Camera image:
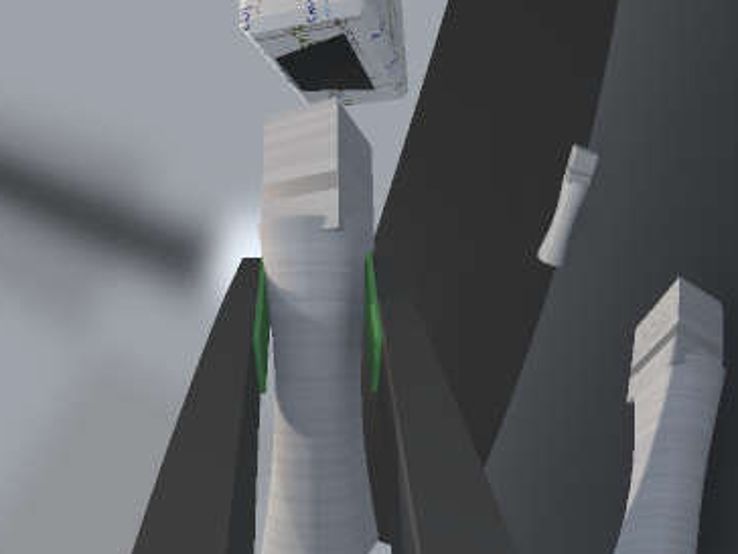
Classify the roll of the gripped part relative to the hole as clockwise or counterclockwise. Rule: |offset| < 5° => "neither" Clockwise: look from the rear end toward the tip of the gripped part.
neither
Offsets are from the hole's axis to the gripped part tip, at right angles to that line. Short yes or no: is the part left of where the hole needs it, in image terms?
Yes
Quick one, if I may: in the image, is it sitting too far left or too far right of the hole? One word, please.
left
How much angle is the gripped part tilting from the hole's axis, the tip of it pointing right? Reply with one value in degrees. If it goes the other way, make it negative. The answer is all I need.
0
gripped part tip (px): (317, 126)
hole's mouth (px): (324, 69)
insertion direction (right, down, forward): [-0.02, -0.97, 0.26]
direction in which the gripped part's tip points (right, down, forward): [-0.02, -0.97, 0.26]
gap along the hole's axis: 16.5 mm
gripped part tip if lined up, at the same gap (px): (325, 129)
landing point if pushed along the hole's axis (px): (317, 66)
